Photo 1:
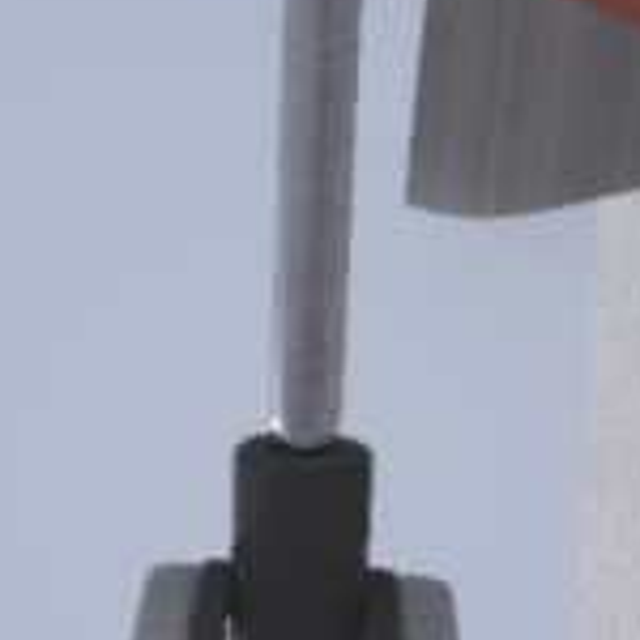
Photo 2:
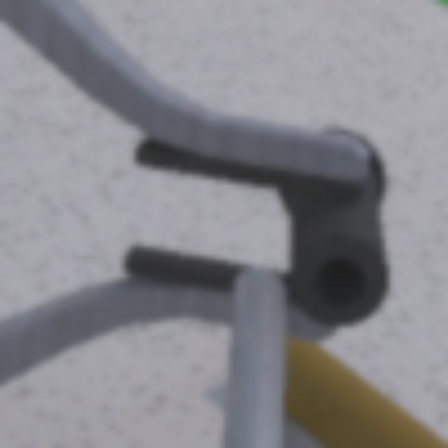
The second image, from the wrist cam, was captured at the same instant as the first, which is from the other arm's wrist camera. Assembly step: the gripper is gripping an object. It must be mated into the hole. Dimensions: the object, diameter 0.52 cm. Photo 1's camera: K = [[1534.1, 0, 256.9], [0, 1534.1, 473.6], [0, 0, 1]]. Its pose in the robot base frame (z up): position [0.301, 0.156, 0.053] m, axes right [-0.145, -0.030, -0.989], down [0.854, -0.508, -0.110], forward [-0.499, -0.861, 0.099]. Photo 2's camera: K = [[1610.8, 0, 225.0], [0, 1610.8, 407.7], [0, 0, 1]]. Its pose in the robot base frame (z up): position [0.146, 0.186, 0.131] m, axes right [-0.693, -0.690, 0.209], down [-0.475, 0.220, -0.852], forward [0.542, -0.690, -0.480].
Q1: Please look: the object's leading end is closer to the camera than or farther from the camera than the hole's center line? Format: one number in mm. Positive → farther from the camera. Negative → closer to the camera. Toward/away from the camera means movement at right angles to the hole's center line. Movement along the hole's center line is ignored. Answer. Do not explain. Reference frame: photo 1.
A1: -8.7
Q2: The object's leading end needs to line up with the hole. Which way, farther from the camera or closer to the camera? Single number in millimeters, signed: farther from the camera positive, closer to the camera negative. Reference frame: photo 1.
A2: +8.7
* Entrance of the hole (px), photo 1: (304, 447)
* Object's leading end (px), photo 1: (304, 446)
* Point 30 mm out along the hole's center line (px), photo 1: (319, 50)
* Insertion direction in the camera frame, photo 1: [-0.03, 0.95, 0.30]
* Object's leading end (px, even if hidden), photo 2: (259, 281)
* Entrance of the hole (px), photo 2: (339, 282)
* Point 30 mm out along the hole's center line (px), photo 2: (349, 403)
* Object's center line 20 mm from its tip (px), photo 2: (256, 359)
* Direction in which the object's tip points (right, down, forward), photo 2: [0.03, -0.44, 0.90]
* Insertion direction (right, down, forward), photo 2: [0.03, -0.44, 0.90]
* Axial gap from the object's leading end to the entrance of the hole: 2.6 mm
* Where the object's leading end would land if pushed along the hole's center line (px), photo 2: (259, 272)
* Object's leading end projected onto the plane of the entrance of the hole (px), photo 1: (302, 481)
